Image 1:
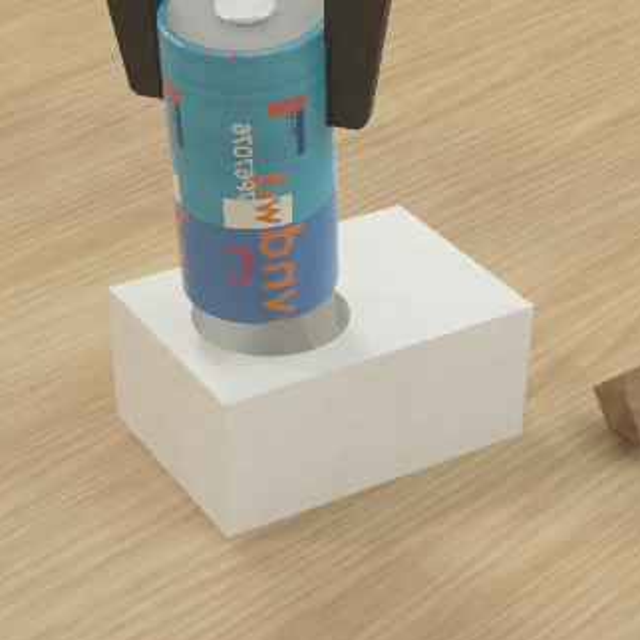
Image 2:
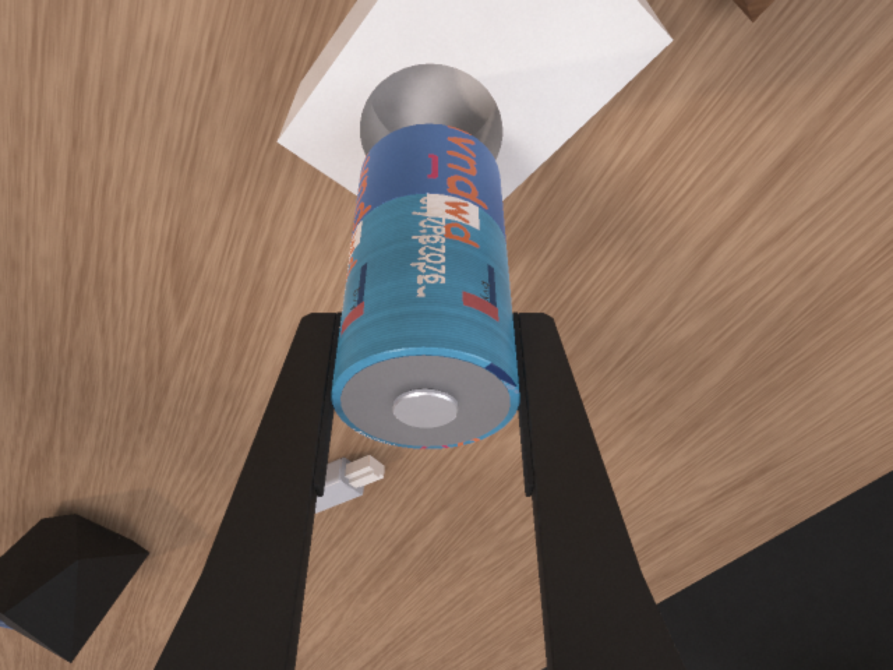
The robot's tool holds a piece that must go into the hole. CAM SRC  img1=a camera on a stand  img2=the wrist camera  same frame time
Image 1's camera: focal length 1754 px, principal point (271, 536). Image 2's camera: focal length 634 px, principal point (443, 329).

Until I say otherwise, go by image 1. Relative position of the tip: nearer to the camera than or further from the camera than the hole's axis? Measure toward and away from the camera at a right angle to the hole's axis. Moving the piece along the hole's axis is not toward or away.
Nearer

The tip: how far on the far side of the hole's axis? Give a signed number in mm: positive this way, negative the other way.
-6

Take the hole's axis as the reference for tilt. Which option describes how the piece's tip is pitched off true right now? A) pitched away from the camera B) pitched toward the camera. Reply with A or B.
A

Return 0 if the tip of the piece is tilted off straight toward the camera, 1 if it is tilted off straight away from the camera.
1

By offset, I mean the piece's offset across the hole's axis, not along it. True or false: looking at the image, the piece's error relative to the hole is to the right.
False
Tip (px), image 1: (260, 277)
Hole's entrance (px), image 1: (270, 313)
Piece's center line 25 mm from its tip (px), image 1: (254, 175)
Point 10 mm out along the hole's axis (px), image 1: (270, 273)
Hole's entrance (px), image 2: (431, 135)
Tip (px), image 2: (430, 184)
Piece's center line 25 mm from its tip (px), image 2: (428, 259)
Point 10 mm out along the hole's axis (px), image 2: (430, 156)
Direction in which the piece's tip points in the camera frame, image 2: [0.00, -0.78, 0.63]
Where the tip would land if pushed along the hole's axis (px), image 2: (431, 157)
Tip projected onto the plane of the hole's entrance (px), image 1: (260, 327)
